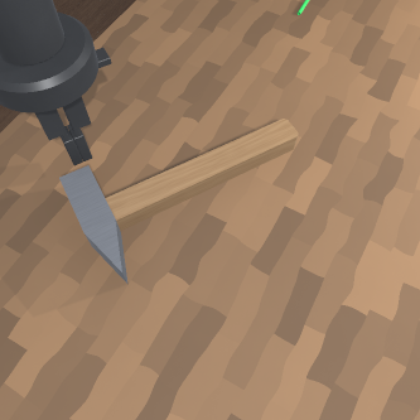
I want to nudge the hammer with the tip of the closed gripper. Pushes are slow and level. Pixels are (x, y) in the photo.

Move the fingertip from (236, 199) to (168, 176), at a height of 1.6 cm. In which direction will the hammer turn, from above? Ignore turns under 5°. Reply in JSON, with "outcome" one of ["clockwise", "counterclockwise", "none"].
{"outcome": "counterclockwise"}
